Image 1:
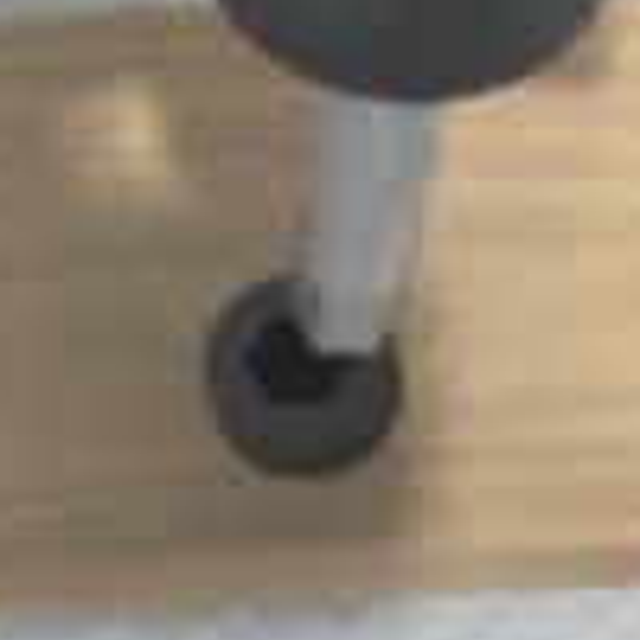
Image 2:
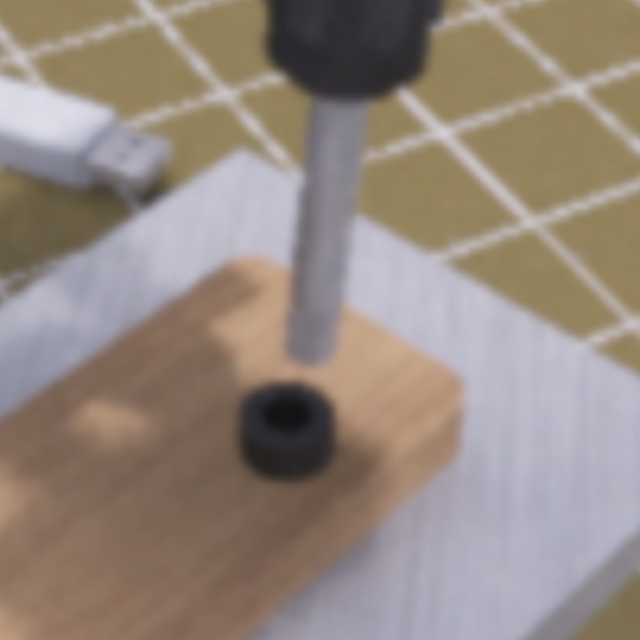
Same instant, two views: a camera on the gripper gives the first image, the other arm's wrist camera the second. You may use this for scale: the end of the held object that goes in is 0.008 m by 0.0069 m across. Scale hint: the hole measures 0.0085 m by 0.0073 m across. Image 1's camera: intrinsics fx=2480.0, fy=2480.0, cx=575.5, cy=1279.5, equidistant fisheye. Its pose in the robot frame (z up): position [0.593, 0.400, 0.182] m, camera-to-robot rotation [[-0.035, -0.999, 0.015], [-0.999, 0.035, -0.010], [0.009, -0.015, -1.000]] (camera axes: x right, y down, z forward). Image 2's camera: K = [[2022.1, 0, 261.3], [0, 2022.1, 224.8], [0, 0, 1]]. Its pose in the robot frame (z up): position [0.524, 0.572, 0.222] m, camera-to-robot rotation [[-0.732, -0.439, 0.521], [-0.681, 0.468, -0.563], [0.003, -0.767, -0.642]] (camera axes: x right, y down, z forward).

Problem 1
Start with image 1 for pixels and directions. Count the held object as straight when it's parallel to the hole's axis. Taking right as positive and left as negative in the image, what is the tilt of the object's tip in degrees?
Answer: -8°
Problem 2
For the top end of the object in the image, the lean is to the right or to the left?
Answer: right
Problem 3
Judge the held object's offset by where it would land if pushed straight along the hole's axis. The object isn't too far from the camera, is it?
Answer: No, it isn't.
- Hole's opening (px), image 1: [299, 359]
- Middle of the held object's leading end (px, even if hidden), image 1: [346, 310]
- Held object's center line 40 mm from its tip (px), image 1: [393, 18]
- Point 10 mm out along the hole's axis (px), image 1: [285, 306]
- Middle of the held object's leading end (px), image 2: [308, 354]
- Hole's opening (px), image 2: [287, 413]
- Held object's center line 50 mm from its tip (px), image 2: [346, 49]
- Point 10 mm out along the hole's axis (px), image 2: [288, 364]
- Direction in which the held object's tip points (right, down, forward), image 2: [-0.08, 0.83, 0.55]
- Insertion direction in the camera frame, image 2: [0.00, 0.77, 0.64]
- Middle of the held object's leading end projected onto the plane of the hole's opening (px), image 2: [307, 399]
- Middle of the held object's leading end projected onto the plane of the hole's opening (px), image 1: [356, 358]
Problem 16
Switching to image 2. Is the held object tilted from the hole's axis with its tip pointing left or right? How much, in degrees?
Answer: Left, 4 degrees
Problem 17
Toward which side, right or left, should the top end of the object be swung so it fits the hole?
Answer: left
